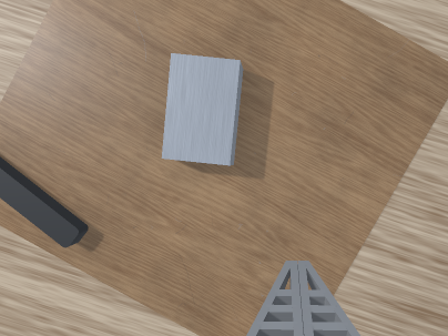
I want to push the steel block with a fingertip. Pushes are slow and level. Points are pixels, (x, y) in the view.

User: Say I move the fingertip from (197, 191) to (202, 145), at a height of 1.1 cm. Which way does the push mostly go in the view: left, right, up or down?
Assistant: up

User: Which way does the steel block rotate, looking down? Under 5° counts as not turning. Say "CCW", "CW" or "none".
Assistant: none
